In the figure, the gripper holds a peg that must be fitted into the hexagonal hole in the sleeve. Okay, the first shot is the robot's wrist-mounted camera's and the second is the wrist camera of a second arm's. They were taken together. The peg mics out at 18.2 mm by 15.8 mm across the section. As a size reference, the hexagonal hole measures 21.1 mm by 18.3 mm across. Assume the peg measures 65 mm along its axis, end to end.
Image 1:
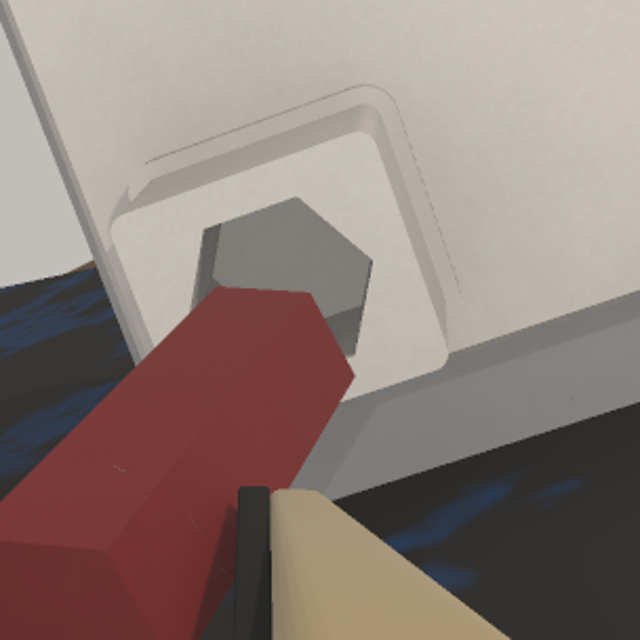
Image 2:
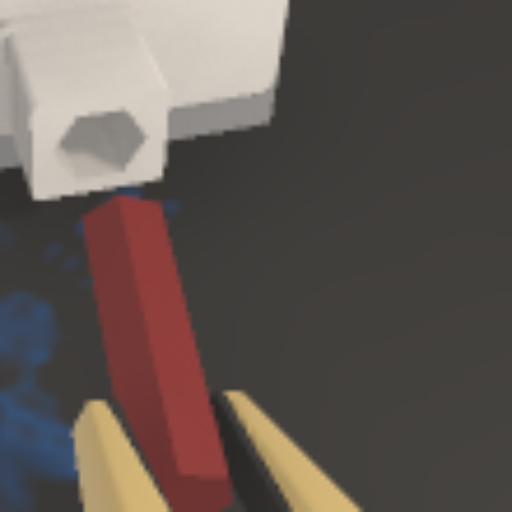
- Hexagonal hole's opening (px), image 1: [279, 292]
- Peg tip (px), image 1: [262, 369]
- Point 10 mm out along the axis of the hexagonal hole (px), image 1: [272, 313]
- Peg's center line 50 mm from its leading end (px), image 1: [107, 569]
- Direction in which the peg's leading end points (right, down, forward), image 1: [0.22, -0.29, 0.93]
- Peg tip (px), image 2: [123, 225]
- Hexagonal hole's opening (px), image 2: [100, 145]
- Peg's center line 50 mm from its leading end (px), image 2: [167, 429]
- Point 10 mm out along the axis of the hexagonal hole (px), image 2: [113, 177]
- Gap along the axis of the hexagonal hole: 21.4 mm
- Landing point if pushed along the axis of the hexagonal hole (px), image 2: [94, 155]
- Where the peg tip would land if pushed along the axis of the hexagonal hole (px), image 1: [278, 318]
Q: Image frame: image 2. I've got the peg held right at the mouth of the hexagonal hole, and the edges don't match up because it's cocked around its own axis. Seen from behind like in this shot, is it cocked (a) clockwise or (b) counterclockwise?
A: a
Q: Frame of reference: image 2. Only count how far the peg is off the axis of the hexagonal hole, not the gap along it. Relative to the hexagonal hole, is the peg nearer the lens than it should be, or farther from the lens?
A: Farther
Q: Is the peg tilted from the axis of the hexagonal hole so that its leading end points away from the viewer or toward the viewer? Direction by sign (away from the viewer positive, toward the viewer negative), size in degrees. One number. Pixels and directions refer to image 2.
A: 3.2
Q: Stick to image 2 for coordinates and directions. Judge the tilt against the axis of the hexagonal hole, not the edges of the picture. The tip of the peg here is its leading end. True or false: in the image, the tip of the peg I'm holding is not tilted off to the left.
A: True
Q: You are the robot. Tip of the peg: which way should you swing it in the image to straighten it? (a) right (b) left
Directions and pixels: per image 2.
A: b
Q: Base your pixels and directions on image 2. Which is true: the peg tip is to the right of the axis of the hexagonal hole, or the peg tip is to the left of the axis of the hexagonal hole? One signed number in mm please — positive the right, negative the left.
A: -1.8
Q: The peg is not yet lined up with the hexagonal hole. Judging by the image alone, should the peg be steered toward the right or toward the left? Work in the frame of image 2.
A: Toward the right
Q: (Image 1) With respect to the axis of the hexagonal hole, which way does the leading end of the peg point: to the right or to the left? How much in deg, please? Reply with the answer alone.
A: Right, 7.9 degrees
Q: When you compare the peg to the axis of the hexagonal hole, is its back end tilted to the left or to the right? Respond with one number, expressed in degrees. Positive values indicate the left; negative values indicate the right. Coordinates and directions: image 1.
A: 7.9
